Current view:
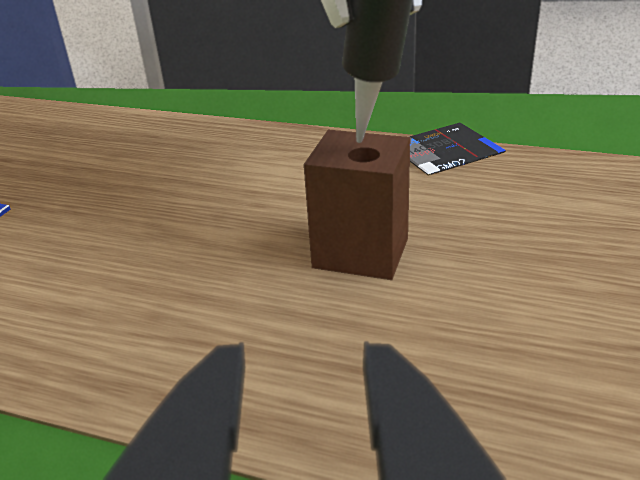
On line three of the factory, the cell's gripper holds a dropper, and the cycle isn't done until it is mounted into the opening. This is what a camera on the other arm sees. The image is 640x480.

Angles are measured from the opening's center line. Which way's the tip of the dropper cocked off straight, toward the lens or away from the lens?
Away
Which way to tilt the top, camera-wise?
Away from the camera.
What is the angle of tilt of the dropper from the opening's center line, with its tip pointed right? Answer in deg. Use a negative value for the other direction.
-8.2
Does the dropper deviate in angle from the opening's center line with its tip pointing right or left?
left
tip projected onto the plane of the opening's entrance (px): (359, 149)
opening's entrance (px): (364, 154)
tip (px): (359, 141)
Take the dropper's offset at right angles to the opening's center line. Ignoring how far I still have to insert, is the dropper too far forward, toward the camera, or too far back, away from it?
It's too far back.
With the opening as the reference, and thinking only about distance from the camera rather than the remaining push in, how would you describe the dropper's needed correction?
Closer to the camera
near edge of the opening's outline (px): (364, 162)
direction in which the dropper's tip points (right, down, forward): [-0.09, 0.69, 0.72]
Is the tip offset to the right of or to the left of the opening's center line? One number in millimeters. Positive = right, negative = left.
-1
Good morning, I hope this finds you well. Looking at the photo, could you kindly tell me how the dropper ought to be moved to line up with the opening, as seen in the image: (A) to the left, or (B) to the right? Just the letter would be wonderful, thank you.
B
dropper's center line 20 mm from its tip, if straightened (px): (357, 84)
